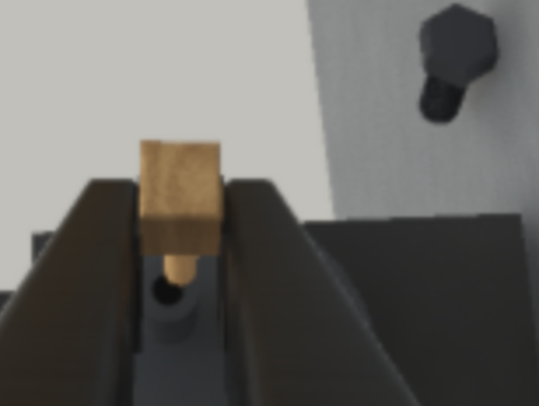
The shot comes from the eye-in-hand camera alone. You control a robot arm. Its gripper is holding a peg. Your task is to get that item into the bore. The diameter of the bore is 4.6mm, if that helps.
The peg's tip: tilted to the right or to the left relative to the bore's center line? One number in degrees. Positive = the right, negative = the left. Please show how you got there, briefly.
Tip at [180, 270]
30 mm back along its center line: [180, 202]
If it were straight, that would be at [181, 212]
The difference has a component of 0.4 px to the left
At about 8.76 px/mm, that's 0.4 / 8.76 = 0.0 mm
Its tail end leans asin(0.0 / 30) = 0° that way
Answer: 0
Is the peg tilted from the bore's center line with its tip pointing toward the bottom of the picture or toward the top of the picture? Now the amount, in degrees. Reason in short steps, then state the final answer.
Tip at [180, 270]
30 mm back along its center line: [180, 202]
If it were straight, that would be at [181, 212]
The difference has a component of 9.7 px toward the top of the picture
At about 8.51 px/mm, that's 9.7 / 8.51 = 1.1 mm
Its tail end leans asin(1.1 / 30) = 2° that way, so its tip points toward the bottom of the picture
Answer: Down, 2°
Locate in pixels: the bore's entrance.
[167, 289]
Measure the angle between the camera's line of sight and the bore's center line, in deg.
12°
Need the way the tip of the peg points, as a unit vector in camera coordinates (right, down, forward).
[0.01, 0.39, 0.92]
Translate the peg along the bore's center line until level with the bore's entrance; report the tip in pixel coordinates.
[180, 289]
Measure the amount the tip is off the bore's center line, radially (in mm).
1.8 mm
